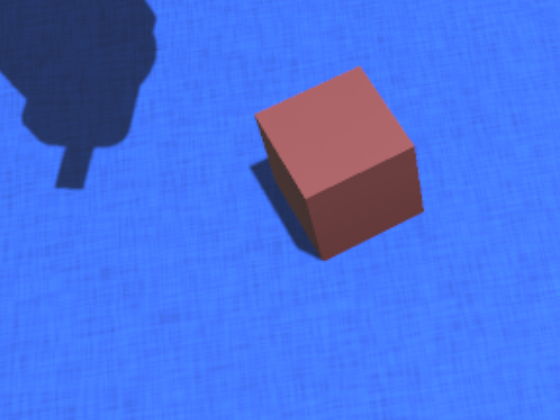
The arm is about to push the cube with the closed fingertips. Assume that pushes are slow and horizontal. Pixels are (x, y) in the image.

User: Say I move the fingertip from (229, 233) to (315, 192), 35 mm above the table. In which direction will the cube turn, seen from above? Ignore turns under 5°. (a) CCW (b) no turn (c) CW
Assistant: a

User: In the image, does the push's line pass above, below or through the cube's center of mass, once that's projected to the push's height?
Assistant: Below it

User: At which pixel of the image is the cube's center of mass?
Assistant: (341, 164)

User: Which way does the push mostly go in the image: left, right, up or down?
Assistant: right
